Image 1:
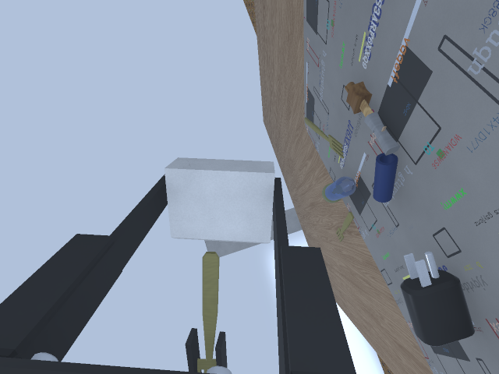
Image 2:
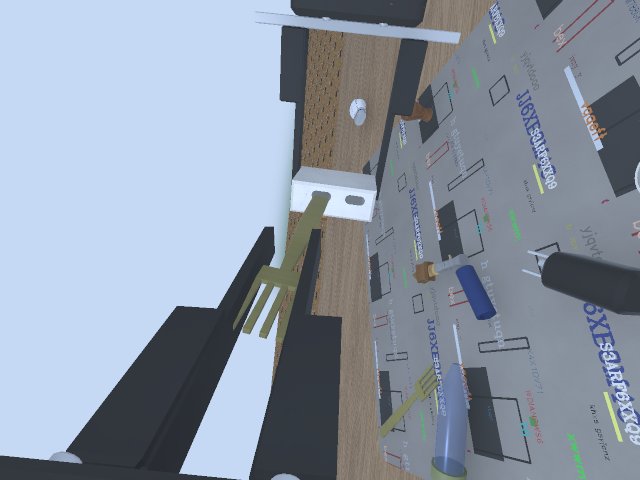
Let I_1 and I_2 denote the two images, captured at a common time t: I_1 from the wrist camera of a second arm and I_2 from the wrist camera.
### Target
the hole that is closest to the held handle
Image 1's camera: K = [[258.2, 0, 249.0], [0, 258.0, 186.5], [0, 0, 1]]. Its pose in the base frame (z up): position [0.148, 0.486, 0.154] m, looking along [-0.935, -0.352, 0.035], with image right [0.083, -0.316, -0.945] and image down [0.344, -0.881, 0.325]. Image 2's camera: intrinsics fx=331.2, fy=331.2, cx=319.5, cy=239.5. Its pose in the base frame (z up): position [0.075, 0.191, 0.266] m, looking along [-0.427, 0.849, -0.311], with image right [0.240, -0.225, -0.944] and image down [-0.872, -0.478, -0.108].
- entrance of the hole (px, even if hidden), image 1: (209, 234)
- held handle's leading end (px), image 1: (211, 252)
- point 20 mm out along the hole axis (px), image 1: (210, 260)
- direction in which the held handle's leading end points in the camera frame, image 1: [0.07, -0.93, -0.36]
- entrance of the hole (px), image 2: (321, 195)
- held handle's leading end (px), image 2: (321, 197)
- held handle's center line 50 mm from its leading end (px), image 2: (307, 224)
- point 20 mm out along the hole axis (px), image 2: (317, 205)
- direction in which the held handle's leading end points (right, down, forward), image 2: [0.15, -0.42, 0.89]
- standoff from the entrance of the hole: 11.5 mm
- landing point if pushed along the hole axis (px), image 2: (323, 192)
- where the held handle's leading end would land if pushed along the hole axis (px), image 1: (210, 237)
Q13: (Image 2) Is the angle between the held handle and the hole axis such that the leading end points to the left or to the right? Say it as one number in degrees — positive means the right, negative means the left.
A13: +2
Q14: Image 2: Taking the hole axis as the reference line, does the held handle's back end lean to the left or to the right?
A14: left
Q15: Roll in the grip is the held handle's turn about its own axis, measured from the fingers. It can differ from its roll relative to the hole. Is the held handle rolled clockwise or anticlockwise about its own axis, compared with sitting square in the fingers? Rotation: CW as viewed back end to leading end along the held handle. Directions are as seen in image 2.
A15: clockwise
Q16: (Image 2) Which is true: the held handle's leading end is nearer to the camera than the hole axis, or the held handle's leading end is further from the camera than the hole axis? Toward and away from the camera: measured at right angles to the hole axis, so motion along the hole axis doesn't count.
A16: nearer
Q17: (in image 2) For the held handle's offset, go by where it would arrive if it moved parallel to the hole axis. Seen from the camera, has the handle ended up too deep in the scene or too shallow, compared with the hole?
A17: Too shallow
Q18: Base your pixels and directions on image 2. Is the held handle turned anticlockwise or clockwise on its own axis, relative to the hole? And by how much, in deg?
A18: clockwise, 5°
